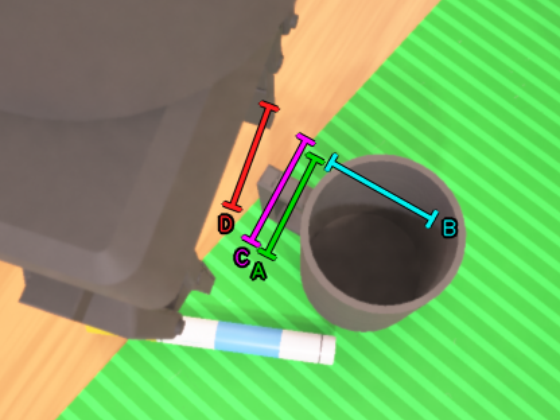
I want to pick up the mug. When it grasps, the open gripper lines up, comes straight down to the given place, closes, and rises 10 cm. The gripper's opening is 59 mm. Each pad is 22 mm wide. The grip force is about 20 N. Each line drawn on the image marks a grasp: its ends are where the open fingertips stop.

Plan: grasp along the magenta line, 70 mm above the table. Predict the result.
It's held firmly, and lifts cleanly.
